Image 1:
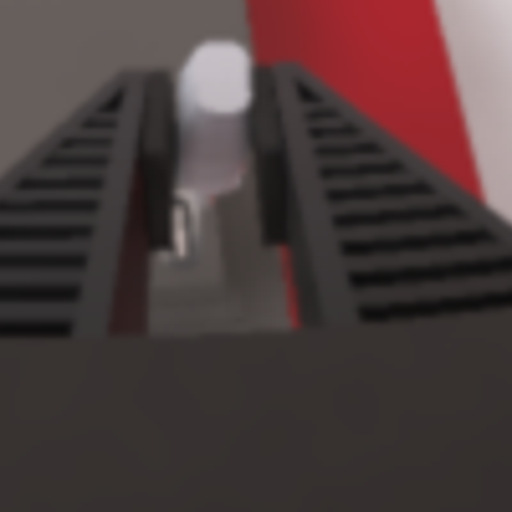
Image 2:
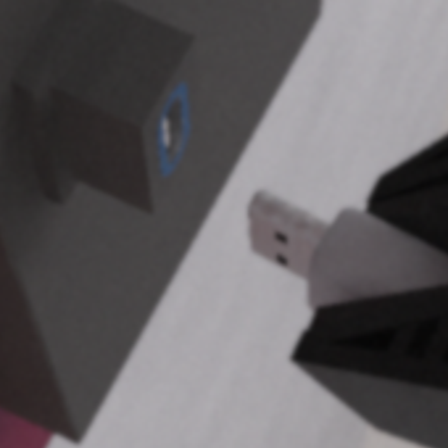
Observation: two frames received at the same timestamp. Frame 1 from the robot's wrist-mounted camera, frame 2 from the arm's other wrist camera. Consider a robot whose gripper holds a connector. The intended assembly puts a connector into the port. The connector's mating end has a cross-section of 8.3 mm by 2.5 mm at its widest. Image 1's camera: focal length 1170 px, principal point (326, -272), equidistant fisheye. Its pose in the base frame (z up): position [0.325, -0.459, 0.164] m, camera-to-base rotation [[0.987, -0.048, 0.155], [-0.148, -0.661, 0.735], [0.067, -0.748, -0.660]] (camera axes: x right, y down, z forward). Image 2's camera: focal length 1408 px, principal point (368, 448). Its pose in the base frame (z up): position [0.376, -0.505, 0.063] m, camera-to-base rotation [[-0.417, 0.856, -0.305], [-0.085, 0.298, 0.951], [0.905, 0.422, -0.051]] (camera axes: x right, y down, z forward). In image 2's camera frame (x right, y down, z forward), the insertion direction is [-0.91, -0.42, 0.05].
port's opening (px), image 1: (179, 228)
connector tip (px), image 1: (202, 176)
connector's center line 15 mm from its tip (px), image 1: (213, 121)
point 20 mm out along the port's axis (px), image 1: (173, 153)
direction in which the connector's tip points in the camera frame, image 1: [-0.16, 0.70, 0.70]
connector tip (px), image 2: (255, 219)
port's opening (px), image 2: (173, 130)
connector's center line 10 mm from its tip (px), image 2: (358, 274)
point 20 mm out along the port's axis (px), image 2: (391, 230)
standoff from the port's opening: 9.1 mm
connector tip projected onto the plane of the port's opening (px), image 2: (157, 175)
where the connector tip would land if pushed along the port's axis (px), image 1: (203, 209)
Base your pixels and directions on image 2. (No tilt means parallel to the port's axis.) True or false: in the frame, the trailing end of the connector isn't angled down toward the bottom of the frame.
False
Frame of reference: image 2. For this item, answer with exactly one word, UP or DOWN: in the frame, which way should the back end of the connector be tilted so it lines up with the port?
UP
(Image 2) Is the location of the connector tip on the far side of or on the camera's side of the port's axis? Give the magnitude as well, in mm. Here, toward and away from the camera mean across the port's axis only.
0.9 mm to the far side
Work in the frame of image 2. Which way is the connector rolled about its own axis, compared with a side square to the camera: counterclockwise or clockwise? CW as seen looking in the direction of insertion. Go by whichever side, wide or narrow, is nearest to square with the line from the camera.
clockwise
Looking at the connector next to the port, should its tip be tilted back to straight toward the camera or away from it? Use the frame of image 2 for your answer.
Its tip should be tilted back toward the camera.
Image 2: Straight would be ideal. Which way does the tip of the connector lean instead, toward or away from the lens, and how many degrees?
Away from the lens, 6°
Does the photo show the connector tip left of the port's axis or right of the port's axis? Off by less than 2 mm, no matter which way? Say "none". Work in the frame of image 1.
right
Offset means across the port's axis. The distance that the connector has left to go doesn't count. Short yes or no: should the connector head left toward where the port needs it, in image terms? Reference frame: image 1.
Yes
